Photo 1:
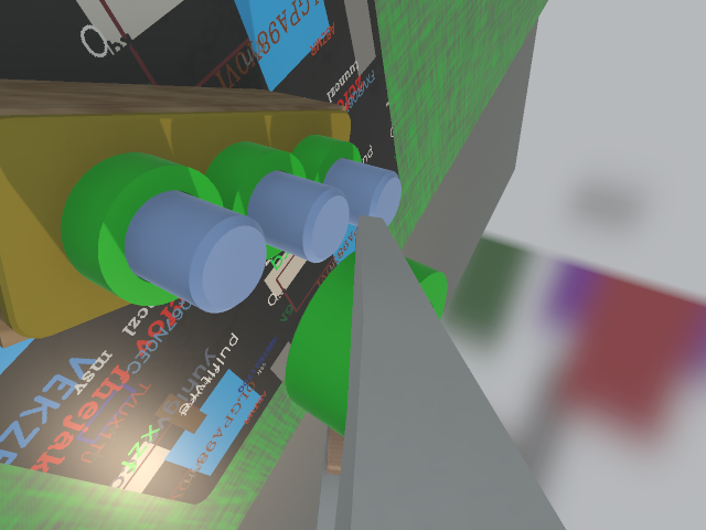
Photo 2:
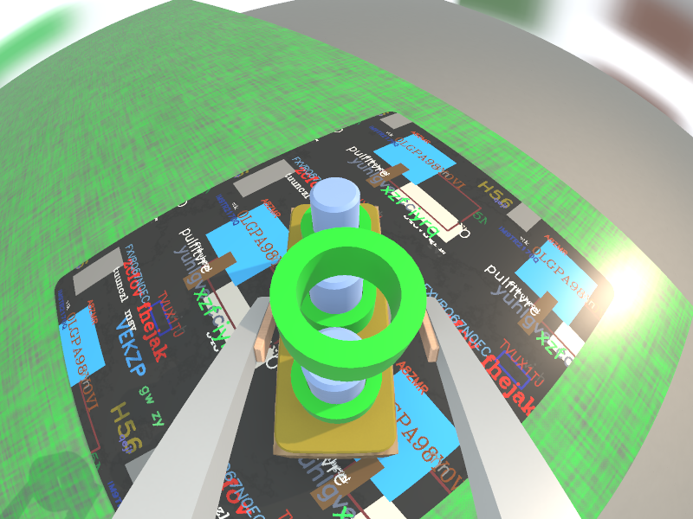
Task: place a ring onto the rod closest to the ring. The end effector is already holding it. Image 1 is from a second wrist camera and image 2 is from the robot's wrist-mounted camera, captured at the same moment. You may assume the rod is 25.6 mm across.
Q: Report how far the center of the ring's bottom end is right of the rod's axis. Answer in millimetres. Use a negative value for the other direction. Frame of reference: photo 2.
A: 4.3

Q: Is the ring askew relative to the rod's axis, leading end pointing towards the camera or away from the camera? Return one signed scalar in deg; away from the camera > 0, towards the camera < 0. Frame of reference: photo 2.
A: 3

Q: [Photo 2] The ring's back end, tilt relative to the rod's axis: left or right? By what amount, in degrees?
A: right, 3 degrees

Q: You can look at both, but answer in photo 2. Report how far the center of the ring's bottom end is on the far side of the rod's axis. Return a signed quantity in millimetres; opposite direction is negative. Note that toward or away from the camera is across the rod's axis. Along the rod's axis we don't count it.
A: 2.4

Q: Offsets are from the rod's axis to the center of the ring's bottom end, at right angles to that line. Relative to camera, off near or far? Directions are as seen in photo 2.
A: Far
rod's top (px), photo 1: (237, 267)
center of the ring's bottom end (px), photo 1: (343, 324)
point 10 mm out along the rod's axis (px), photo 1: (268, 281)
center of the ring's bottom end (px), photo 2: (345, 314)
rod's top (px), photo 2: (334, 356)
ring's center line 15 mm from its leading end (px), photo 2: (349, 291)
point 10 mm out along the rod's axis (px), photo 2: (333, 347)
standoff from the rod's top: 30.4 mm
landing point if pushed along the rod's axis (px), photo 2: (345, 350)
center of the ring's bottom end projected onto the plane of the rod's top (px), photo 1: (244, 279)

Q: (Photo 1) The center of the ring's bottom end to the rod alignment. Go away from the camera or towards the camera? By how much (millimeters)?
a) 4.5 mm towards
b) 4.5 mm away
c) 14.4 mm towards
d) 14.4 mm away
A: a
